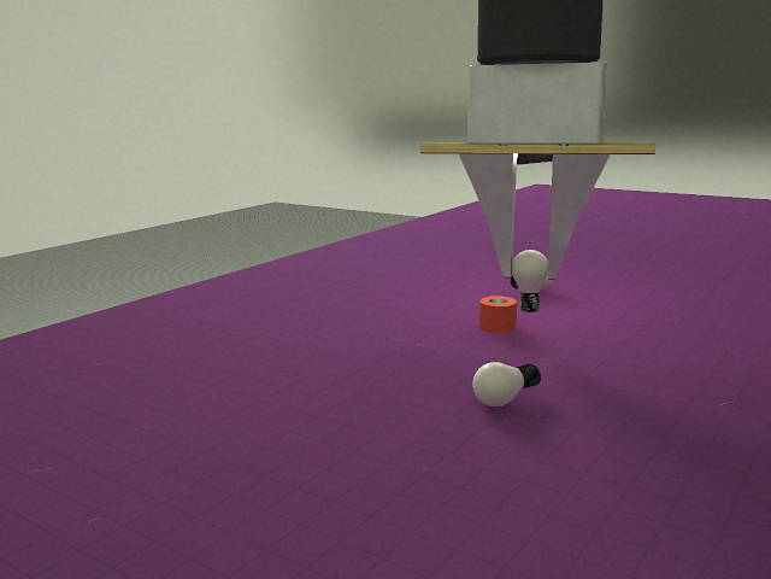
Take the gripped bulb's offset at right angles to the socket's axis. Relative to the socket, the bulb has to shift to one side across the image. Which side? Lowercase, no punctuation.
left
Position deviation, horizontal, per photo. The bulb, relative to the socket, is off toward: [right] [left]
Right
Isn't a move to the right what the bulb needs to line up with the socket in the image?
No
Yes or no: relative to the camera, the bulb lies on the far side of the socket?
No
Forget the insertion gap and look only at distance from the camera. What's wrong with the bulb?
Too close to the camera.
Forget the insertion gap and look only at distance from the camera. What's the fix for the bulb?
Move it away from the camera.
